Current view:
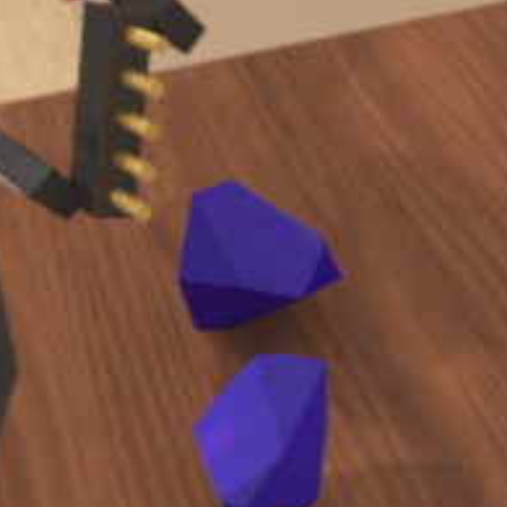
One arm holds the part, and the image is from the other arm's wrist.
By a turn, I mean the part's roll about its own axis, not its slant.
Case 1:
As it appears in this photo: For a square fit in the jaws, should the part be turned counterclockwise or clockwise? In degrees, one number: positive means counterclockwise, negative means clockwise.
-31
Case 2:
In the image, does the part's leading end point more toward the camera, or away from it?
toward
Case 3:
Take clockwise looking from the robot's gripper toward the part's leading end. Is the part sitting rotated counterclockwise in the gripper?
no
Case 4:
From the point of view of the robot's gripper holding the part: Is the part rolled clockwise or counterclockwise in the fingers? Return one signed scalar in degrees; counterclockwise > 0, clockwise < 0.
-31
